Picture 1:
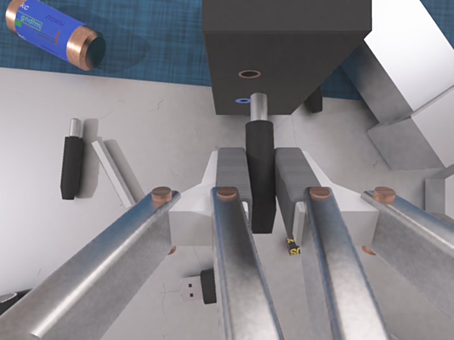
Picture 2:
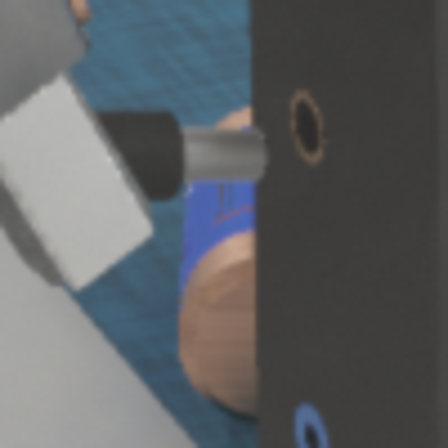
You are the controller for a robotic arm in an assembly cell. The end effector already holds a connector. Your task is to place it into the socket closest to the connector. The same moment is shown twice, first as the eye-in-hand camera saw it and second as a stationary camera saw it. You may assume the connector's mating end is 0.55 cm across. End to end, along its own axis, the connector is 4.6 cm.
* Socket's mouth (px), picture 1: [249, 74]
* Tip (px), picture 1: [258, 94]
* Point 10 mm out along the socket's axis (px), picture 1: [249, 103]
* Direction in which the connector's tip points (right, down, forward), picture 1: [0.00, -0.97, 0.23]
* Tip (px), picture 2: [260, 153]
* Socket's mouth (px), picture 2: [307, 127]
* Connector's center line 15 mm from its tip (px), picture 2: [129, 156]
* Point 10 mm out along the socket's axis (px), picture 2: [220, 146]
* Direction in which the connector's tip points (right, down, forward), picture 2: [0.87, -0.09, 0.48]
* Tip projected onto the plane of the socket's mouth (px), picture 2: [320, 140]
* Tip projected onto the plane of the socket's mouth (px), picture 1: [258, 74]

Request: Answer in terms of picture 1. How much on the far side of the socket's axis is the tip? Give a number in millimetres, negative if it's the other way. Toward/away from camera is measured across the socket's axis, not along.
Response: 0.5

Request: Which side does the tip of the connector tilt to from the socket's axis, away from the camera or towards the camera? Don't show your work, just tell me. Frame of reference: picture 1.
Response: Away

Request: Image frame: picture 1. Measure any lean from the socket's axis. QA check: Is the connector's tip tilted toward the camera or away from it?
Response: The tip is tilted 11° away from the camera.

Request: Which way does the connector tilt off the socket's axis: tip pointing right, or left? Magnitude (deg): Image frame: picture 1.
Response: Left, 1°

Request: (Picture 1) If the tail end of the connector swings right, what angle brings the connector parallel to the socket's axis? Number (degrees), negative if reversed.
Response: -1
